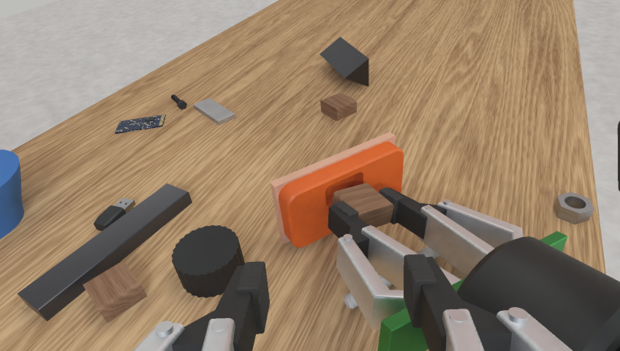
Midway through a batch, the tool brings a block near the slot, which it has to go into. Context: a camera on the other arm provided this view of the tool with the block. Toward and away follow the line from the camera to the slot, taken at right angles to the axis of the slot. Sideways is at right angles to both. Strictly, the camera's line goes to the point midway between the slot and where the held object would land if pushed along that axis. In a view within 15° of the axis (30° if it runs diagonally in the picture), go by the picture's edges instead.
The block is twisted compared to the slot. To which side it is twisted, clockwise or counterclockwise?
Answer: Clockwise
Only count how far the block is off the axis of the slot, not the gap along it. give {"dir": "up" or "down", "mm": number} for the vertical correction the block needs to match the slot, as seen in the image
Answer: {"dir": "up", "mm": 1.2}
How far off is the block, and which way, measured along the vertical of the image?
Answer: 1.2 mm toward the bottom
